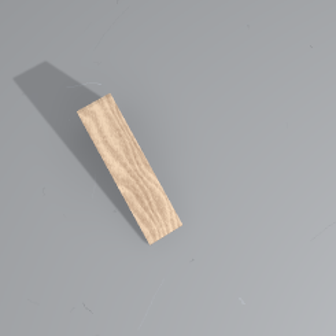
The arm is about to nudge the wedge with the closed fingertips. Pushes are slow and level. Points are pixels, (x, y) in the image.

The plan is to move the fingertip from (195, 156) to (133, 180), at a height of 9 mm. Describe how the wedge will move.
It slides, and turns clockwise by about 35° (seen from above).
